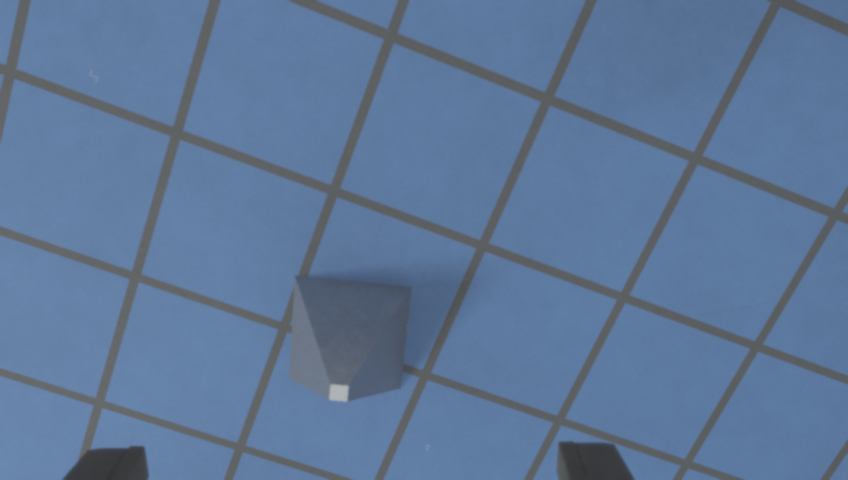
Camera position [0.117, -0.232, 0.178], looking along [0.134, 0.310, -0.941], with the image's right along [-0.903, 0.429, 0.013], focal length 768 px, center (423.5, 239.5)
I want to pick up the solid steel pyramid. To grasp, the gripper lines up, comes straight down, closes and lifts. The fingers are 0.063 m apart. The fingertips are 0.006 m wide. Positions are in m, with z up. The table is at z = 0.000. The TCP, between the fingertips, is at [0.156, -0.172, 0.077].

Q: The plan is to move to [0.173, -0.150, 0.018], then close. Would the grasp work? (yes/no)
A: no
